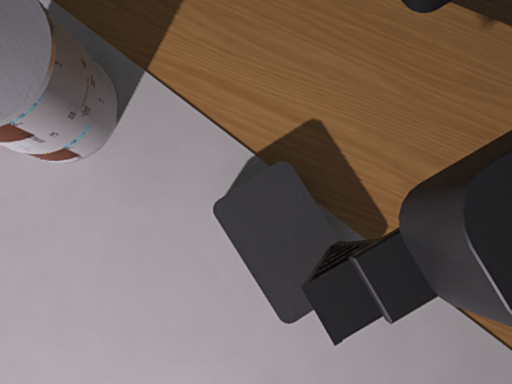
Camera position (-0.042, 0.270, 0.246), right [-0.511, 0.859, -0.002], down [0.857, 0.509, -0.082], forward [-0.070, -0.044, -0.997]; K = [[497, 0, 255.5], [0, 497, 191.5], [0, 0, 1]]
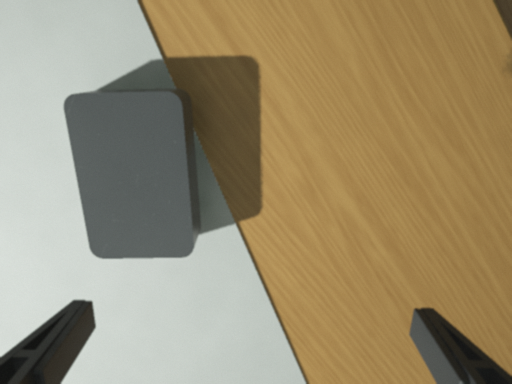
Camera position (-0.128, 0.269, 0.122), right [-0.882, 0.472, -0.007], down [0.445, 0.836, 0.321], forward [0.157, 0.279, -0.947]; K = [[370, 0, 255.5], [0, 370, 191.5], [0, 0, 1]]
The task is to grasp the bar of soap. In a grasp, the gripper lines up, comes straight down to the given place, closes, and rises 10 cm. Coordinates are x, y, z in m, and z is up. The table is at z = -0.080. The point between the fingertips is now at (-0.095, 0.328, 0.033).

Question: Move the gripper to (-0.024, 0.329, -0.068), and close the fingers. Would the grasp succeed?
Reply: No.

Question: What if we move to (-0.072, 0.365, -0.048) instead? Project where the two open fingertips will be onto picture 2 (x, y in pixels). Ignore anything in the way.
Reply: (166, 285) and (336, 288)

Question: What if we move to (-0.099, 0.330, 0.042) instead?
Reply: (97, 331) and (438, 339)

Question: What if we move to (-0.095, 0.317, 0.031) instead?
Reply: (74, 277) and (393, 285)

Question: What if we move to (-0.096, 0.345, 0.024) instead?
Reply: (142, 333) and (423, 340)

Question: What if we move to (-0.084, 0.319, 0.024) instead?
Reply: (60, 285) and (354, 292)

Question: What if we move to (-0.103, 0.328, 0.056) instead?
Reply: (82, 363) and (486, 373)
